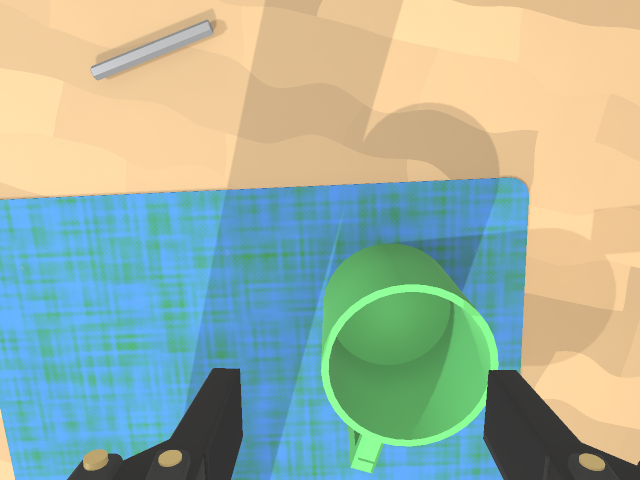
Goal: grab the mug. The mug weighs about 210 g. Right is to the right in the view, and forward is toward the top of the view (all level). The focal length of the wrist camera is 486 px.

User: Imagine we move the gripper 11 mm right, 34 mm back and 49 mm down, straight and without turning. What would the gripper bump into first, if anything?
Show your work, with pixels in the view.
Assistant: Path of the gripper's tip: [363, 404] to [380, 413]
Height above the table: 158 mm to 109 mm
Nothing is in the way.
Answer: Nothing

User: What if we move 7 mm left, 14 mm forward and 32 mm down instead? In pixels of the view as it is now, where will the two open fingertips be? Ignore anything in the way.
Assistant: [237, 317] and [440, 318]

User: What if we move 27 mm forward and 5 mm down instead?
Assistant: [241, 311] and [487, 312]

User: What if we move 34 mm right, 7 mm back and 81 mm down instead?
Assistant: [347, 321] and [503, 321]
